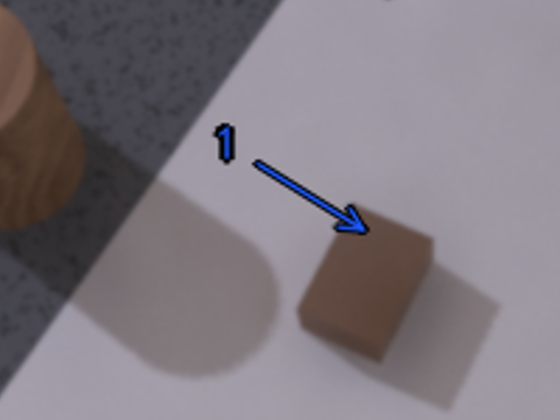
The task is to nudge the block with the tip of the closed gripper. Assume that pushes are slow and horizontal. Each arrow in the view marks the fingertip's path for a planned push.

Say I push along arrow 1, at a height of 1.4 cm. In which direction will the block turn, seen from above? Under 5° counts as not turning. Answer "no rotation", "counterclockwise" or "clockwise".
clockwise

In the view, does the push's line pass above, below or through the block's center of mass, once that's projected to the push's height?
Above it

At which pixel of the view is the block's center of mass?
(366, 284)

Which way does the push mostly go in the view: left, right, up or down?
right

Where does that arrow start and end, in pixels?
From (257, 163) to (362, 229)
